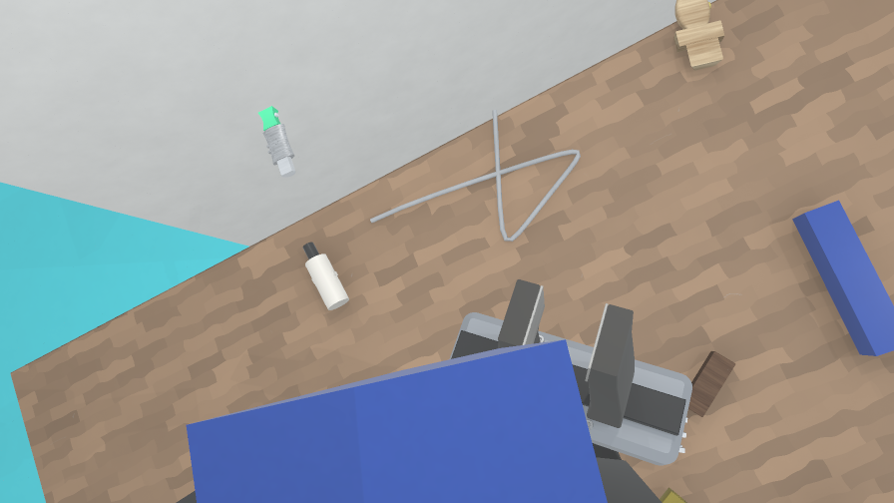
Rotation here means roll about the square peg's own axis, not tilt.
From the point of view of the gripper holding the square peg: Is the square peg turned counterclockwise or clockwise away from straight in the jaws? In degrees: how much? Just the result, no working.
counterclockwise, 17.7 deg
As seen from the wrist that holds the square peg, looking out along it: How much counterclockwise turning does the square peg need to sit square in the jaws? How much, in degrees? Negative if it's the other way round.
-17.7
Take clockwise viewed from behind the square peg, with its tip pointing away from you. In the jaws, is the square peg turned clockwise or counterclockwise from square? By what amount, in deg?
counterclockwise, 17.7 deg
